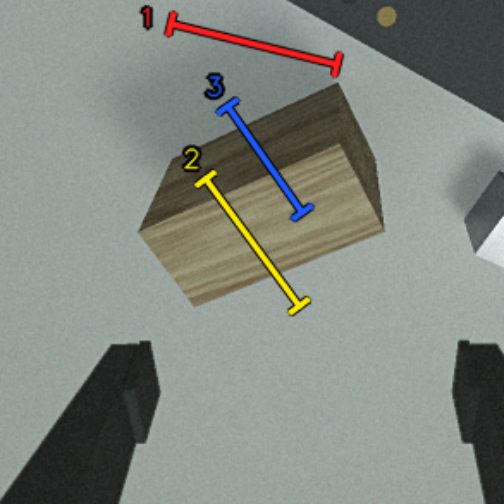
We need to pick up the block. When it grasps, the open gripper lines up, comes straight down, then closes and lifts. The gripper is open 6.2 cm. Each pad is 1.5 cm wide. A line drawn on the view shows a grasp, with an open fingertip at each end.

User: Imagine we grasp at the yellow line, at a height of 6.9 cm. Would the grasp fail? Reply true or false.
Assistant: true
